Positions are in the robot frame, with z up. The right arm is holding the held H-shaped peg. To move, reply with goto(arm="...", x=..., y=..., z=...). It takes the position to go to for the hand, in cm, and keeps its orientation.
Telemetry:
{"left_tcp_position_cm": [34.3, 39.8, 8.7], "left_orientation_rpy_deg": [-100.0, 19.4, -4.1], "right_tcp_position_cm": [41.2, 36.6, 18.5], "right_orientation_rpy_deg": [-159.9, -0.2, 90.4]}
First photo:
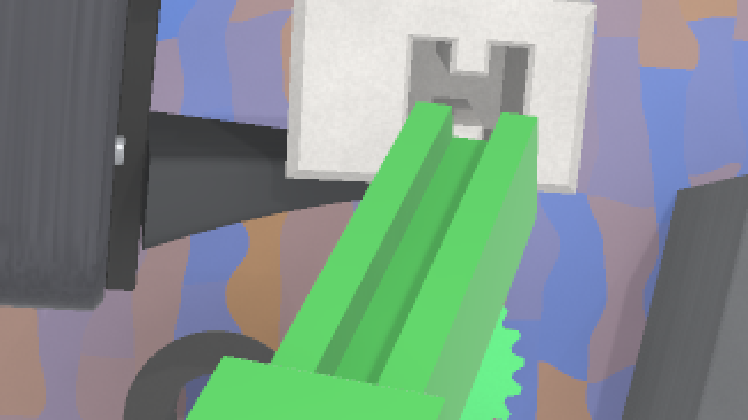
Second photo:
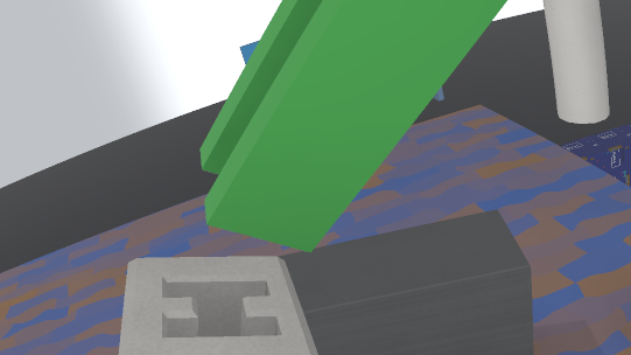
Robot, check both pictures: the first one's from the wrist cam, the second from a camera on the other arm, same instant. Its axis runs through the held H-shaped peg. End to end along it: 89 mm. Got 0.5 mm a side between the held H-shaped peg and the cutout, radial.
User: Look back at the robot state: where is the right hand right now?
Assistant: [41.2, 36.6, 18.5]
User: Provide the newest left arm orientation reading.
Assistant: [-100.0, 19.4, -4.1]
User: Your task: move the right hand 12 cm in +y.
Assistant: goto(arm="right", x=41.2, y=48.6, z=18.5)
